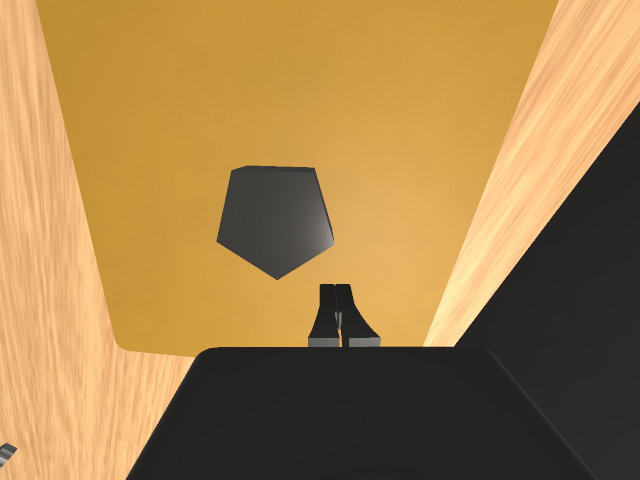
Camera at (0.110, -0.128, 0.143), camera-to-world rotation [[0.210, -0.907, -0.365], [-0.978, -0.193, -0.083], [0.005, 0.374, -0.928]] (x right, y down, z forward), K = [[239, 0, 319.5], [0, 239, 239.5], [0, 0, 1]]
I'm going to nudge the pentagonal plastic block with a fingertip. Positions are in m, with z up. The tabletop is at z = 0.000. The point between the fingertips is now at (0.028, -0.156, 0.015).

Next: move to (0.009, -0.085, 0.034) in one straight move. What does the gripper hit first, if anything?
Nothing
